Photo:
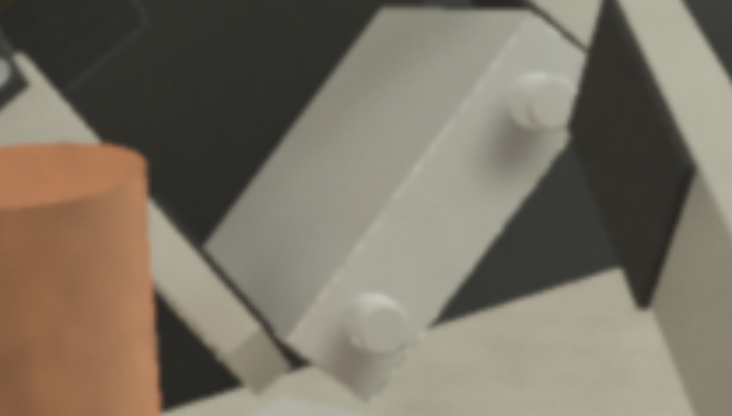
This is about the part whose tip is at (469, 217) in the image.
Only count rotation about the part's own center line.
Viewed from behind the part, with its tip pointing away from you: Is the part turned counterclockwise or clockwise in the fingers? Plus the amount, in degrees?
clockwise, 14°

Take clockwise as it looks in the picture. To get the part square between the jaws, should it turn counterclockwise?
no

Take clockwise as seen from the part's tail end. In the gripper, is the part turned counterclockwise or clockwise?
clockwise
